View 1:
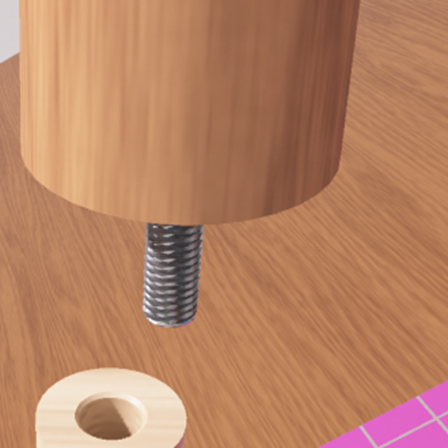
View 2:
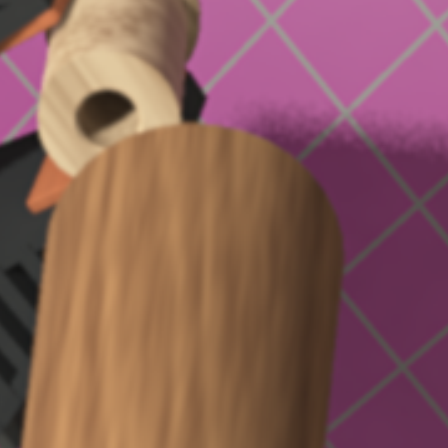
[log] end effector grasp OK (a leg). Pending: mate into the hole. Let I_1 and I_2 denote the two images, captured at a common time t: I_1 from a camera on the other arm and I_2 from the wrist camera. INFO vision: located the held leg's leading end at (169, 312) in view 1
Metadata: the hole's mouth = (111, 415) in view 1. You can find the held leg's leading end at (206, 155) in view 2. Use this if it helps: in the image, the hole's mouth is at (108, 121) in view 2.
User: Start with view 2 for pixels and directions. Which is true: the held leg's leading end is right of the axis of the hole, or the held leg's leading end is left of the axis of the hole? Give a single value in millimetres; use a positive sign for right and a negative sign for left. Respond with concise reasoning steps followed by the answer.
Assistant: Tip at (206, 155), hole at (108, 121)
Gap along the axis ≈ 6.9 mm
Pushed straight in, it lands at (208, 121)
Its miss has a component of 99.1 px right
Scale that way ≈ 9.02 px/mm
Offset = 99.1 / 9.02 = 11.0 mm
Final answer: 11.0

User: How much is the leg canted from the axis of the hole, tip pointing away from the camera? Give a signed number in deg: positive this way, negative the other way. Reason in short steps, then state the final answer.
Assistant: If it were straight, the leg would be seen about 31° from end-on
It's seen about 31° from end-on
Its rear end leans 31 - 31 = 0°
Final answer: 0

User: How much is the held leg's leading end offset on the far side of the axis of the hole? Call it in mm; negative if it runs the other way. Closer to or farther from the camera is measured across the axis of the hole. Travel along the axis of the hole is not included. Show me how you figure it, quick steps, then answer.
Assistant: View 2: tip at (206, 155), hole at (108, 121)
View 1: tip at (169, 312), hole at (111, 415)
Let g be the gap along the axis, d the offset away from view 2's camera, and s the offset to the right in view 2
s ≈ 11.0 mm
In view 2 it looks 2.0 mm out along the axis: 0.5 g + 0.87 d - 0.05 s = 2.0
In view 1 it looks 11.3 mm out along the axis: 0.75 g - 0.42 d + 0.52 s = 11.3
Solving: g = 6.9 mm, d = -1.0 mm
Final answer: -1.0

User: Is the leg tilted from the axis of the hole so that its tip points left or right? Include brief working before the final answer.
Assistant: Tip at (206, 155)
30 mm back along its center line: (187, 325)
If it were straight, that would be at (195, 325)
The difference has a component of 8.6 px left
At about 10.28 px/mm, that's 8.6 / 10.28 = 0.8 mm
Its rear end leans asin(0.8 / 30) = 2° that way, so its tip points right
Final answer: right
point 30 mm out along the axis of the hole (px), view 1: (118, 150)
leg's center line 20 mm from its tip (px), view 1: (179, 142)
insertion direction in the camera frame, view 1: [-0.02, 0.79, 0.61]
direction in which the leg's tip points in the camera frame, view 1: [-0.01, 0.78, 0.63]
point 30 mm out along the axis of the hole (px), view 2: (88, 282)
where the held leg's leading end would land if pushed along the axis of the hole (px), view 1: (166, 362)

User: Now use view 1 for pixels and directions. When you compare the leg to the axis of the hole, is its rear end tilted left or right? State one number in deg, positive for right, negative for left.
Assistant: -1
